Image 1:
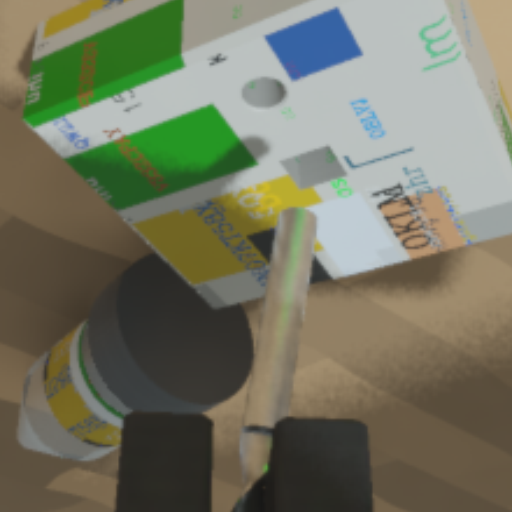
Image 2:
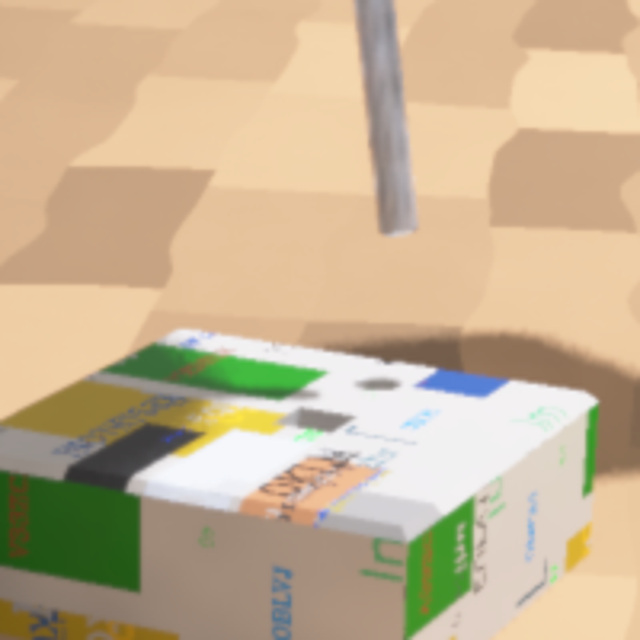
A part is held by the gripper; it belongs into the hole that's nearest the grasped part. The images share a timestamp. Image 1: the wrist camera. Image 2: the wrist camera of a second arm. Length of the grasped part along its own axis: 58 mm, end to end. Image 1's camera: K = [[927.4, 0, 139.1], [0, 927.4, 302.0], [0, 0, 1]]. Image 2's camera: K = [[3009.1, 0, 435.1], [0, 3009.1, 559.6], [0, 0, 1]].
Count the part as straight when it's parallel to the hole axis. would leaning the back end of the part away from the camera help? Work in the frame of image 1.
no
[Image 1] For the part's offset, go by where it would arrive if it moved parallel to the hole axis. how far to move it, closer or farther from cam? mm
closer, 0.8 mm
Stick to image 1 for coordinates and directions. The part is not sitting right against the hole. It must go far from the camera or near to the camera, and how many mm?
Near to the camera, by 0.8 mm.
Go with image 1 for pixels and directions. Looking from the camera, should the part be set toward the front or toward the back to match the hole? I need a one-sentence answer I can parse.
It should be set toward the front.
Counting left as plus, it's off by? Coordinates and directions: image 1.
-3.6 mm
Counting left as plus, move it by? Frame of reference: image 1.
3.6 mm
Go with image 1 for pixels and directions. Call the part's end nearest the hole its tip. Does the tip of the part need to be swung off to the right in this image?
No.
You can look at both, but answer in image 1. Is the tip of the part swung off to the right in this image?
Yes.
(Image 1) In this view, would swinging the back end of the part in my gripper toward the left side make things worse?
Yes
